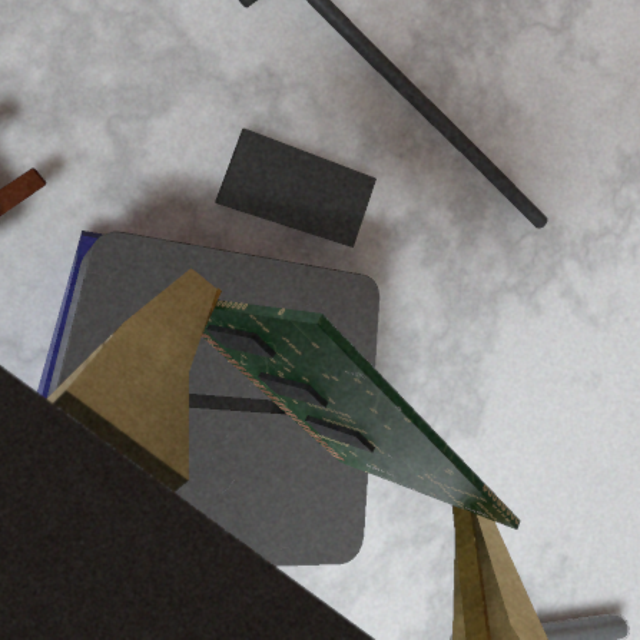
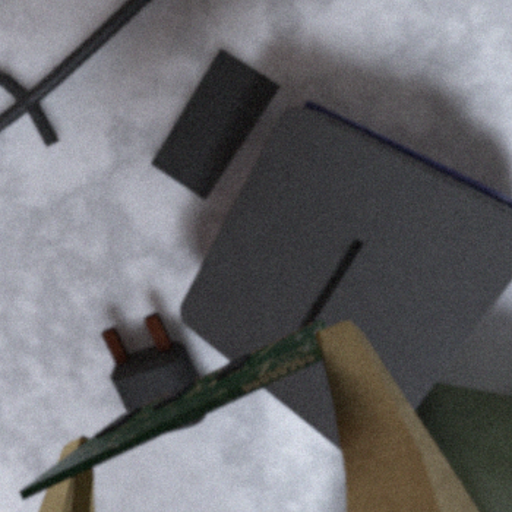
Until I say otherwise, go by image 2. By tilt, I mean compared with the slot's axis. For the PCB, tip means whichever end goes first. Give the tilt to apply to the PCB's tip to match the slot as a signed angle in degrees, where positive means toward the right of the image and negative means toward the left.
+13°
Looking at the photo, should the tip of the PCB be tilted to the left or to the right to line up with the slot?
To the right.
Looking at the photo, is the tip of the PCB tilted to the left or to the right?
To the left.
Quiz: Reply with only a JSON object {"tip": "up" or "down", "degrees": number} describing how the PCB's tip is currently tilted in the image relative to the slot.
{"tip": "down", "degrees": 10}
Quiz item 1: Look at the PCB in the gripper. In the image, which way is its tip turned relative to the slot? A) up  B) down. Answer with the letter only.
B
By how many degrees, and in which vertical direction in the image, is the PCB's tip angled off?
10° down
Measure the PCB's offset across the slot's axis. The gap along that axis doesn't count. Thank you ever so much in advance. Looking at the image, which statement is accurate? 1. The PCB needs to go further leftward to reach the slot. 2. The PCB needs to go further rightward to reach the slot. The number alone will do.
2
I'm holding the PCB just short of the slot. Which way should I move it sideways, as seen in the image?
Right.
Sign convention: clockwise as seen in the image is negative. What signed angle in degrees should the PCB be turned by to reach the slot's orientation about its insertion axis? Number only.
29
